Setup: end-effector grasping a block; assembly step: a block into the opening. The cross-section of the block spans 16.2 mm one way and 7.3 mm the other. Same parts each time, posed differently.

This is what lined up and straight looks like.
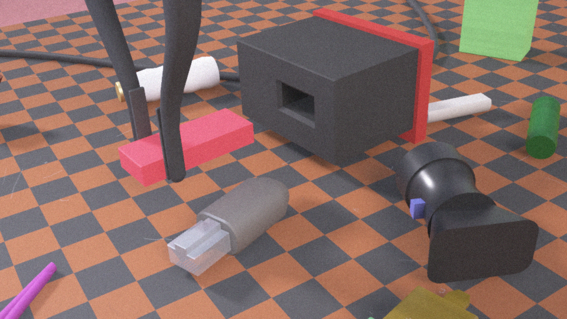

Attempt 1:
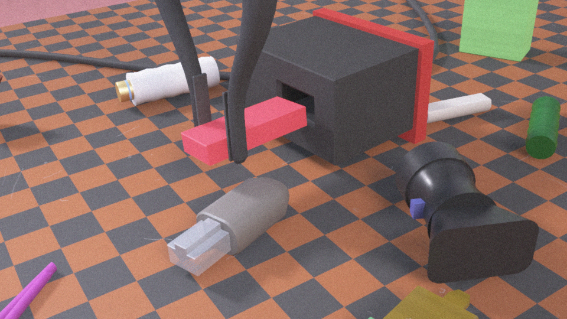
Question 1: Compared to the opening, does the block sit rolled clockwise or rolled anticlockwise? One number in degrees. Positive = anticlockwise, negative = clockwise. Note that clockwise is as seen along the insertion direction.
+5.0
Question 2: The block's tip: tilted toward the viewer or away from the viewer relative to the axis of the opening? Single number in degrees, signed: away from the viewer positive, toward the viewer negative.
0.0

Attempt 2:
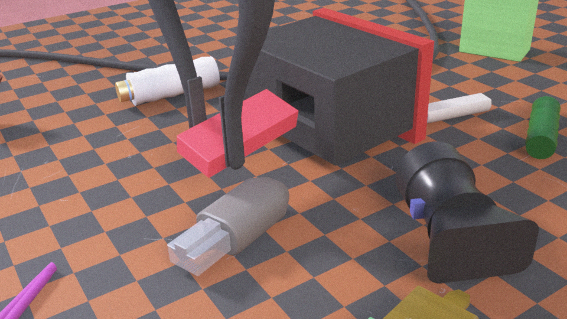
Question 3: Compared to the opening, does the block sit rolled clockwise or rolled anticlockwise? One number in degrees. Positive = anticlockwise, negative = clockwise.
-14.9
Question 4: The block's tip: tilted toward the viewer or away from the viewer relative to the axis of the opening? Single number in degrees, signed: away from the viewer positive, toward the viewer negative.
+4.7

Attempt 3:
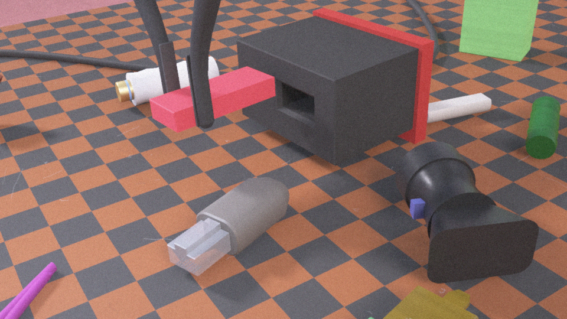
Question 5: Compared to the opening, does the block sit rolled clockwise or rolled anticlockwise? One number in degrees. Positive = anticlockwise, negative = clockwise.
+1.8
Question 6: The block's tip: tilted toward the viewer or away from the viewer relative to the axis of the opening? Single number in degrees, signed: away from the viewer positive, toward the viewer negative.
+1.2

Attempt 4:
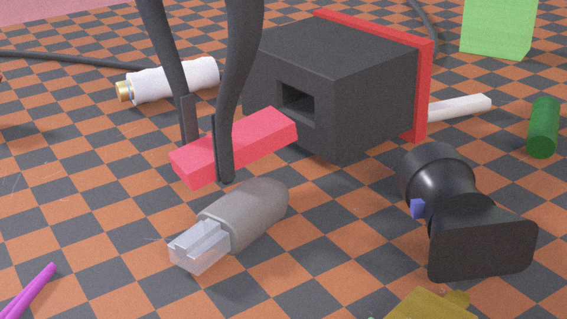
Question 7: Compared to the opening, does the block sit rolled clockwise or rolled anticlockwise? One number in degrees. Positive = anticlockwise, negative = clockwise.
-0.4
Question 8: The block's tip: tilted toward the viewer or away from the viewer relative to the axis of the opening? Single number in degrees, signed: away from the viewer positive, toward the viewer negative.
-10.6

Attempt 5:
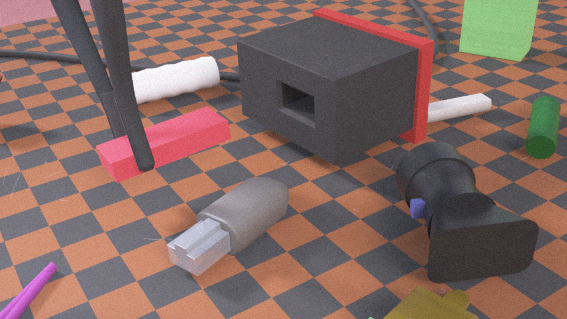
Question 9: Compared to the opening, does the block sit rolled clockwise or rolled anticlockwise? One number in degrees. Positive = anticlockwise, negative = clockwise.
+3.4
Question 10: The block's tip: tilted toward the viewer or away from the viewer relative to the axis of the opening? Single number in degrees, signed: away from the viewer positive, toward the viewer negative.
-7.1

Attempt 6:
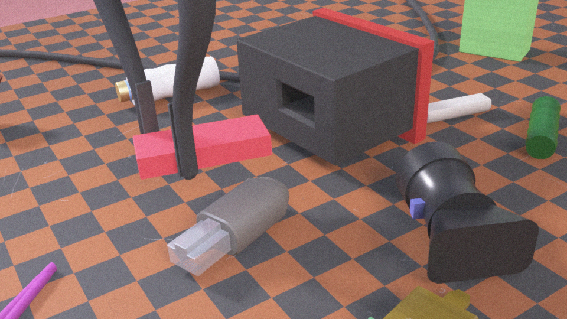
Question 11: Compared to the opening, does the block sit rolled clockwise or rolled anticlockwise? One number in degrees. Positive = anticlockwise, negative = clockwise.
+0.6
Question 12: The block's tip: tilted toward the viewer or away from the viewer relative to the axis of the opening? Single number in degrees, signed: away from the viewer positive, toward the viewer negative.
-19.3

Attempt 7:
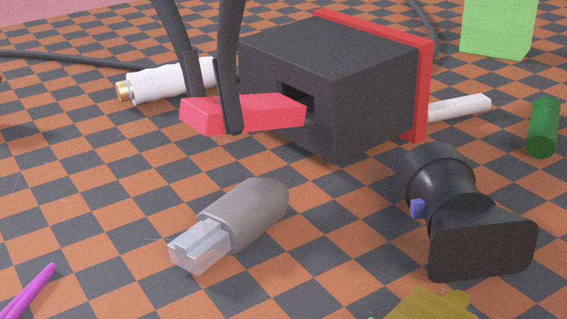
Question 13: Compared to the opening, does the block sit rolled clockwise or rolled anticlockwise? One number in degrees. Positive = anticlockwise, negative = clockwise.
-0.3
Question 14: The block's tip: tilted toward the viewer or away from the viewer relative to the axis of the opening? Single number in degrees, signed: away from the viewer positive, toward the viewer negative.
+8.3
